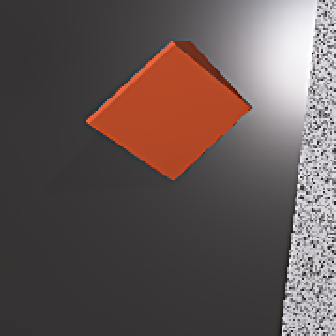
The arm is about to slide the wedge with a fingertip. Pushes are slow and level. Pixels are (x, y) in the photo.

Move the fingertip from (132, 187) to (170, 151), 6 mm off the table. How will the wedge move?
It slides, and turns counterclockwise by about 15° (seen from above).
